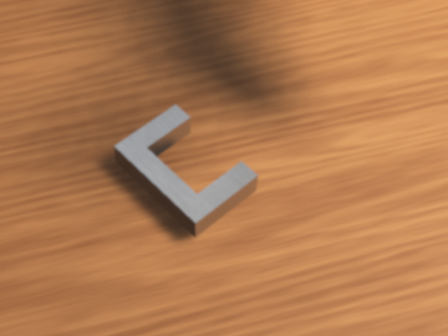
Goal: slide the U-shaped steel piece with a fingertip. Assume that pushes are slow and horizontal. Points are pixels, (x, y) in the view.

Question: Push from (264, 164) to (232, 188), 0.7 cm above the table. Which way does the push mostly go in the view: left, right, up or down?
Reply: left

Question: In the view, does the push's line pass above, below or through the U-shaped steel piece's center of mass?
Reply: Below it

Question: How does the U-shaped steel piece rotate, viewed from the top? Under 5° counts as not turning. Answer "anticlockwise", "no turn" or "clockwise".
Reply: clockwise
